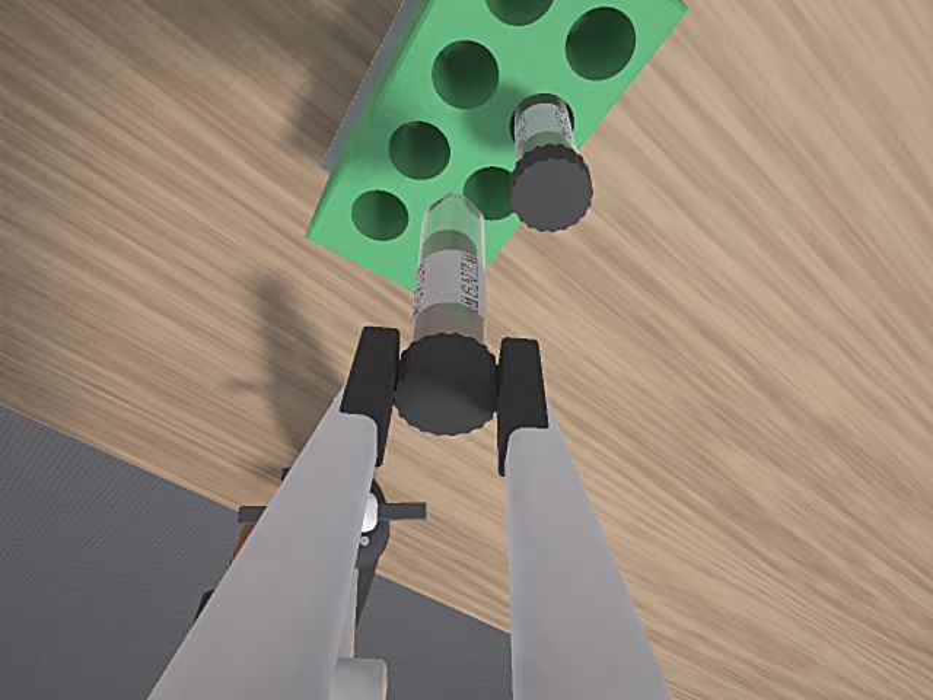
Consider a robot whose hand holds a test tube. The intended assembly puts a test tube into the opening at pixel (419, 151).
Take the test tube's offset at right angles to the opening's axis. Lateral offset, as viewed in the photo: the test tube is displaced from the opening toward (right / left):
Right
